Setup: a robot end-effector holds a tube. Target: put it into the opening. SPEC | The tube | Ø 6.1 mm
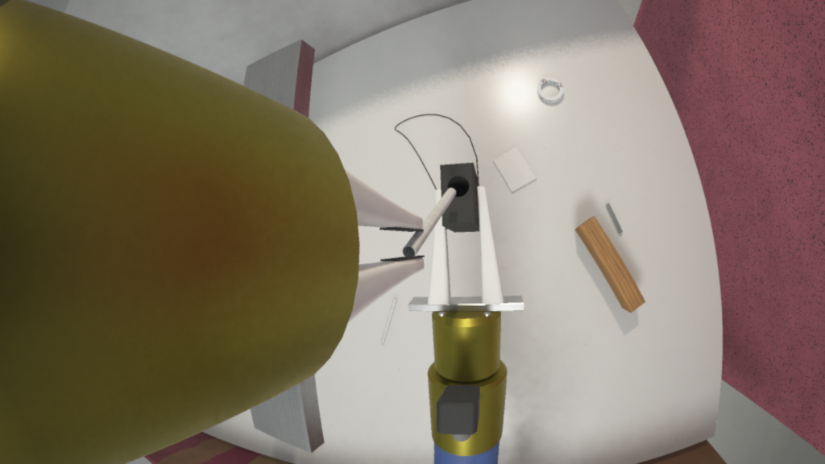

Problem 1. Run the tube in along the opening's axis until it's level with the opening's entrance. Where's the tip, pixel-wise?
[453, 195]
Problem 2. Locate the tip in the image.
[451, 192]
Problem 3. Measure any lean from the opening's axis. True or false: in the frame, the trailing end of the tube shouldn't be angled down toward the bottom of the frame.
True
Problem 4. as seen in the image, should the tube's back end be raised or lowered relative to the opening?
it should be raised.
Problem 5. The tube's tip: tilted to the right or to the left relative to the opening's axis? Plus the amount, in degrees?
6° right
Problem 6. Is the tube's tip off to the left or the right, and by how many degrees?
The right, 6°
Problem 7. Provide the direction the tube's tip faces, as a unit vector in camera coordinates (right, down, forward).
[0.32, -0.41, 0.85]
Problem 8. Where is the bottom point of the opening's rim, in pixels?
[458, 197]
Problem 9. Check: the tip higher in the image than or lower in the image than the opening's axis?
lower
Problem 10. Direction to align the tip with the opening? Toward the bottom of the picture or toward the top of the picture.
up
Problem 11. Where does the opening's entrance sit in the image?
[458, 186]
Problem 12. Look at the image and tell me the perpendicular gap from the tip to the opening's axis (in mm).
7.1
